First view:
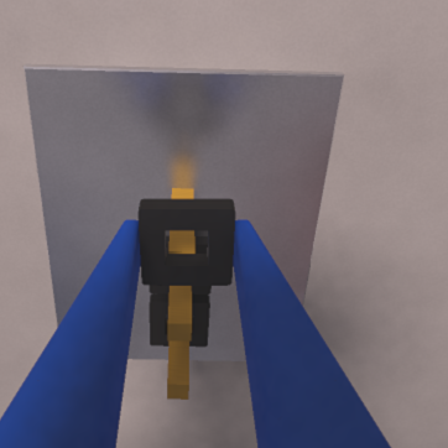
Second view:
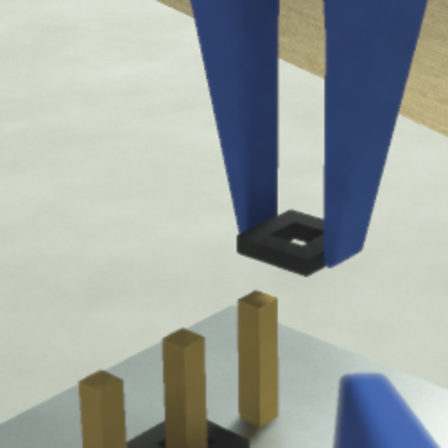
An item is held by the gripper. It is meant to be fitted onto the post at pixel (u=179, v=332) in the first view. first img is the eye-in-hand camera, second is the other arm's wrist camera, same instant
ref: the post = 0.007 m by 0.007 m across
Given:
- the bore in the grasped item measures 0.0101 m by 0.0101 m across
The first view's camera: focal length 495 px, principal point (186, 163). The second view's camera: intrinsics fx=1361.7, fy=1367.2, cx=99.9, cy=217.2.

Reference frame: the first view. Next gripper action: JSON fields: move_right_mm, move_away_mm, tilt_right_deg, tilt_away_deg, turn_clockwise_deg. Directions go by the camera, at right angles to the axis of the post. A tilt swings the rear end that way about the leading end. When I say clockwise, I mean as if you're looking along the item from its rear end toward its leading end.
{"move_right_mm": -1.7, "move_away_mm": 40.1, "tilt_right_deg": 0, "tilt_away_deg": 1, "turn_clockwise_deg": 2}
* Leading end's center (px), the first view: (186, 237)
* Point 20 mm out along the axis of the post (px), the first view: (178, 391)
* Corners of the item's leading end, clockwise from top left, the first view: (139, 198), (234, 198), (230, 272), (143, 272)
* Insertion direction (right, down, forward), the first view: [0.00, -0.46, 0.89]
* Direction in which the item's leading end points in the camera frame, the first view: [0.00, -0.45, 0.89]
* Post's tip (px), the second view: (183, 337)
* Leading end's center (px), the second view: (298, 251)
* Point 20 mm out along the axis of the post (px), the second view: (180, 258)
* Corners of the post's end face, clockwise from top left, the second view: (161, 338), (182, 327), (204, 336), (183, 347)
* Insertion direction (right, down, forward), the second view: [0.05, 0.92, 0.39]
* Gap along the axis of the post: 8.1 mm
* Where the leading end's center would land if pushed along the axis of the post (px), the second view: (298, 280)
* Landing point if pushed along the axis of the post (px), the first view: (186, 218)
